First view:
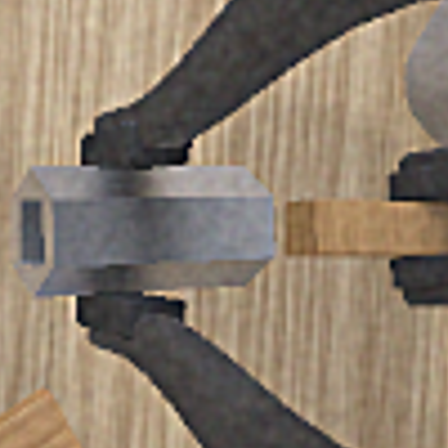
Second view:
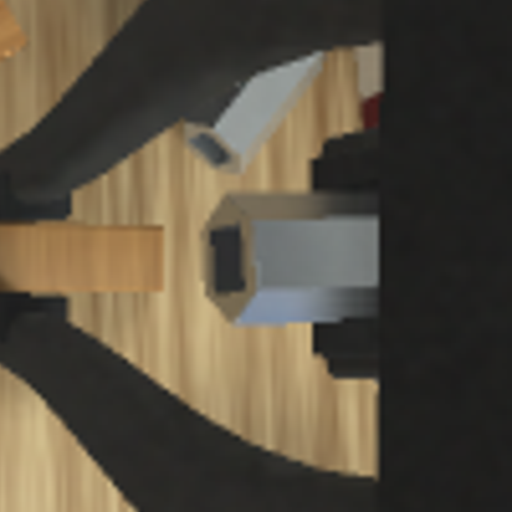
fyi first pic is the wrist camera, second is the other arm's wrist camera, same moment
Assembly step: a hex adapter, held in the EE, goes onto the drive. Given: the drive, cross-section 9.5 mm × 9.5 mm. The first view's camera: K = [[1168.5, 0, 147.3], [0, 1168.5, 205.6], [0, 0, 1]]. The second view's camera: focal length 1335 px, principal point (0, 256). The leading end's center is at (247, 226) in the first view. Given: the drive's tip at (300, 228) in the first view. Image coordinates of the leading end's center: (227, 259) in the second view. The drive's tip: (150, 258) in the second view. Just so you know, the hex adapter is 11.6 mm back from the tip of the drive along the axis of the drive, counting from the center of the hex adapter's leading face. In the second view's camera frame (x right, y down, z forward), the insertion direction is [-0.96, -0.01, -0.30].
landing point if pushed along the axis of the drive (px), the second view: (154, 258)
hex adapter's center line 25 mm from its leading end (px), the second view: (375, 254)
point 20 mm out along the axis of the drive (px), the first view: (198, 226)
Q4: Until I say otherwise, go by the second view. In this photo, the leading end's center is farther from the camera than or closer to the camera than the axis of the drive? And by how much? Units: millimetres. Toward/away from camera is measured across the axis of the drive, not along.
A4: closer, 1 mm
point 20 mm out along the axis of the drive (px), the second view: (273, 259)
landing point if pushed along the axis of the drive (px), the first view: (305, 227)
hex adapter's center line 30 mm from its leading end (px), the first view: (80, 231)
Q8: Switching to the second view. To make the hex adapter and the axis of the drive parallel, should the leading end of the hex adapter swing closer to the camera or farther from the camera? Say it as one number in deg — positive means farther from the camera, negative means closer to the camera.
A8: 0
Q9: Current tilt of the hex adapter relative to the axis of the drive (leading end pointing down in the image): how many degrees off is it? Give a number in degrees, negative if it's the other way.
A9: 2
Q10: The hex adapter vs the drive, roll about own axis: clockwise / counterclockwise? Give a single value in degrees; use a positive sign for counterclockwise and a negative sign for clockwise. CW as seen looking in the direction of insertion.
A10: -4
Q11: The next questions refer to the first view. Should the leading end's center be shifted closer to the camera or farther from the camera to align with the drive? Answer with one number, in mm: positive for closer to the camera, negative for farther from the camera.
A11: -1
